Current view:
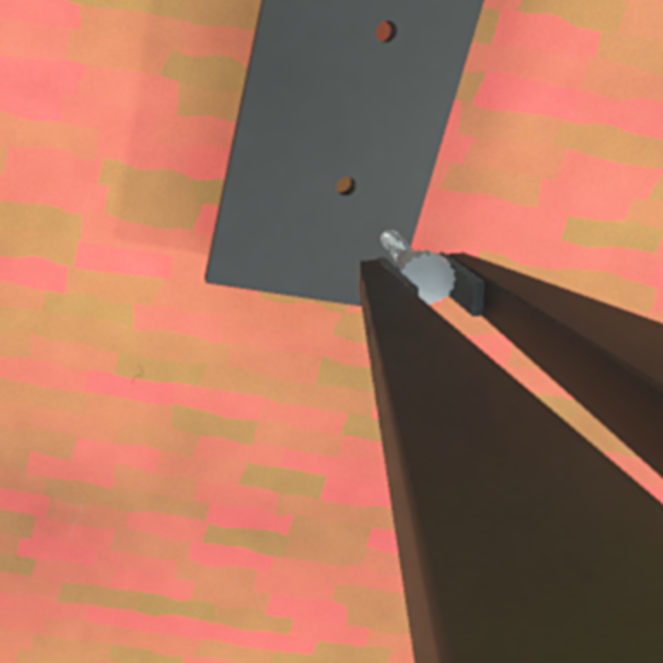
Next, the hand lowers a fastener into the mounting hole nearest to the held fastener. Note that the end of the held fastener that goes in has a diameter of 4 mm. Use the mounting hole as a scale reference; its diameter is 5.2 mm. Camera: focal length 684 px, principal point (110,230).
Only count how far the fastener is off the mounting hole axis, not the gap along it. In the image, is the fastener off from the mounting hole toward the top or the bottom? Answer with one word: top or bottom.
bottom

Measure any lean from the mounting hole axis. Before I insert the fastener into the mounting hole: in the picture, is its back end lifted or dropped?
Lifted

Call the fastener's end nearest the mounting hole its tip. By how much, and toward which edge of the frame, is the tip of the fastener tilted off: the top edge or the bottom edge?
3° toward the bottom edge

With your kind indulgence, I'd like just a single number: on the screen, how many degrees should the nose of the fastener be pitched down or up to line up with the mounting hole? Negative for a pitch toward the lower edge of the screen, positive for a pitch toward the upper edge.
+3°

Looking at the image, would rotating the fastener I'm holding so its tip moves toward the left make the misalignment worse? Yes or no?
No
